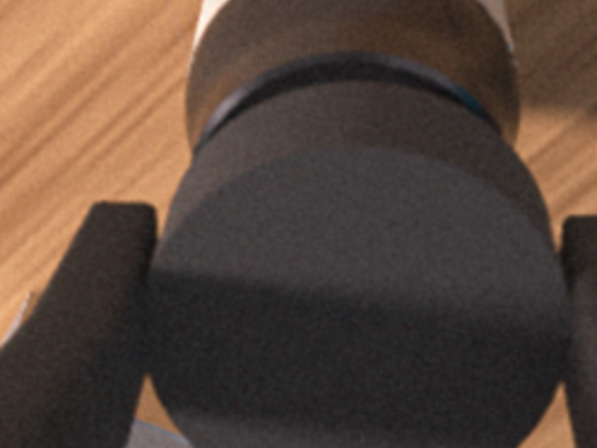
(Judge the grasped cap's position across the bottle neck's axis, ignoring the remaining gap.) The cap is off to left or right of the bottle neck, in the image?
Right
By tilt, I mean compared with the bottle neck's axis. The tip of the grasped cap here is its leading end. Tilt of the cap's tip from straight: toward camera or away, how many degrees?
Away, 5.5°
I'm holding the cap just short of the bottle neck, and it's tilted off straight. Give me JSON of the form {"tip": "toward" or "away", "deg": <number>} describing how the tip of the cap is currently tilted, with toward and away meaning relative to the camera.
{"tip": "away", "deg": 5.5}
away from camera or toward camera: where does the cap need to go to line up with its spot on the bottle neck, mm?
toward camera, 0.7 mm
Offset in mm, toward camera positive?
-0.7 mm
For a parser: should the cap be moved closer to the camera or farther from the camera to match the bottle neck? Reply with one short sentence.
It should be moved closer to the camera.
